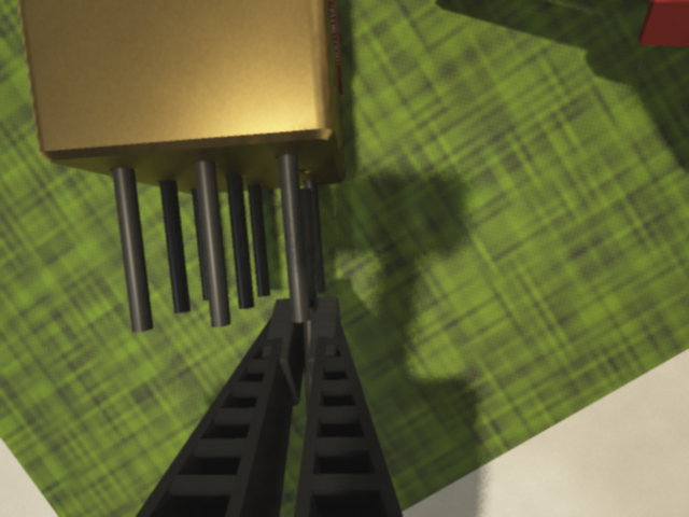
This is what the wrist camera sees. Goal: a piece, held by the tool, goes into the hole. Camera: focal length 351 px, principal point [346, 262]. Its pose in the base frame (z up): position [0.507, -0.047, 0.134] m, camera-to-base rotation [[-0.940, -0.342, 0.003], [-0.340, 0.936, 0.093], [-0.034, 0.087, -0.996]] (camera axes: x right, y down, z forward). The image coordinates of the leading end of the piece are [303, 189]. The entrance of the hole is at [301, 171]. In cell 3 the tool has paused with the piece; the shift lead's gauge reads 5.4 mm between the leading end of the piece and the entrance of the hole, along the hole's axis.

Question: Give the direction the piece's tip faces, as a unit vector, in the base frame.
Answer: [0.38, -0.92, -0.01]
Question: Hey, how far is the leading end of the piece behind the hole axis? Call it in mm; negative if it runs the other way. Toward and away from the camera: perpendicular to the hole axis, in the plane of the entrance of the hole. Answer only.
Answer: -3.2
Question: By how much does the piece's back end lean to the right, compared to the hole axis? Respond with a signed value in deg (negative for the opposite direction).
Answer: -2
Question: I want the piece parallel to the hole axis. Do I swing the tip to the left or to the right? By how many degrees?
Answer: left, 2 deg
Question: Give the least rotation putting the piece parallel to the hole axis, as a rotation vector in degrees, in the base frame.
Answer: [-1, 0, 2]
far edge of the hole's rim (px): [301, 173]
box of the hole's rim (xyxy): [292, 169, 310, 173]
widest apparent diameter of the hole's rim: 18 px
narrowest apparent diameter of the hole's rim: 3 px
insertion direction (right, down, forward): [-0.07, -0.99, -0.08]
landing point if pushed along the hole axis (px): [301, 169]
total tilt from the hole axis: 2 deg
